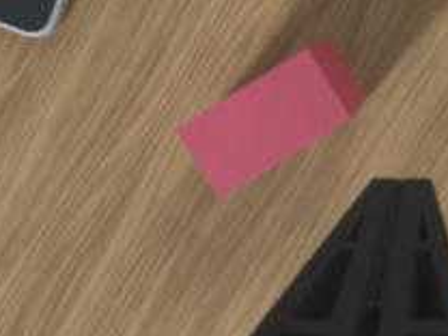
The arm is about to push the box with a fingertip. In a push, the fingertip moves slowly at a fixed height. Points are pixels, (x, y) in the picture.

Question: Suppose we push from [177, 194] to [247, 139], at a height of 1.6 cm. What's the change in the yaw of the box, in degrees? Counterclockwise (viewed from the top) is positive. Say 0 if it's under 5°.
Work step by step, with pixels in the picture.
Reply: In the picture, it goes mostly right.
The center of mass is at [279, 112]. Projected to the push's height, it's at [284, 108].
The push's line passes through the center of mass.
Pushing right, through the center of mass, slides it with almost no turn.
Answer: 0
